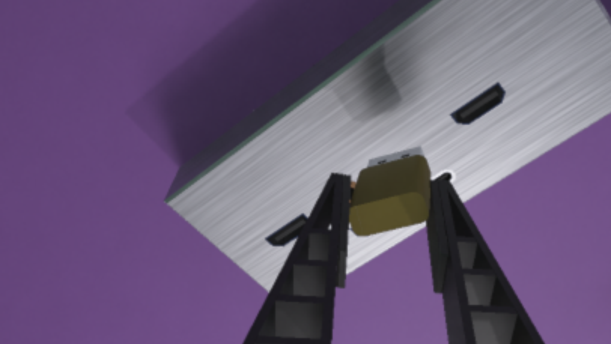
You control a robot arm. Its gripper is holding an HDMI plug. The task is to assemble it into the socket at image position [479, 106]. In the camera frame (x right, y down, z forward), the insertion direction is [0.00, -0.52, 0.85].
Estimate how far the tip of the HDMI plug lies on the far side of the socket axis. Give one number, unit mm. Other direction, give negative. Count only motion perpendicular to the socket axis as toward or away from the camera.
+6.3

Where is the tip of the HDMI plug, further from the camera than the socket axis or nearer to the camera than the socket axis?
further

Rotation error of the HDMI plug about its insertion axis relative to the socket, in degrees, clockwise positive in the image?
+20

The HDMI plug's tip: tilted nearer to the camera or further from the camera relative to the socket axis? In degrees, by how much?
8 degrees further

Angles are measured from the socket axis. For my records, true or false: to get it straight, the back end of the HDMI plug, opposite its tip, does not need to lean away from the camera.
False

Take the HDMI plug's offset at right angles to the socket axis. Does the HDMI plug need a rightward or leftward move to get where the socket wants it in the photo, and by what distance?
Rightward, 23.3 mm

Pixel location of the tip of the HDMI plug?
[397, 160]

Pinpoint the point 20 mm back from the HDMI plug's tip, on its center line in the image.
[391, 194]

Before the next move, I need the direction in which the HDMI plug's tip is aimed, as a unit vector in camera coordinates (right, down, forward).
[0.11, -0.41, 0.90]

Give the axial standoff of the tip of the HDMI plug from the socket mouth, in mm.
9.1

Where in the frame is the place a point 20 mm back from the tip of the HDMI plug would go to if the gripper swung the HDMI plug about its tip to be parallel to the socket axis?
[400, 203]

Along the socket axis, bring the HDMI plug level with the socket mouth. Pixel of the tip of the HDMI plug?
[396, 142]

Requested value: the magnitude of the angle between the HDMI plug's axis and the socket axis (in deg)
9
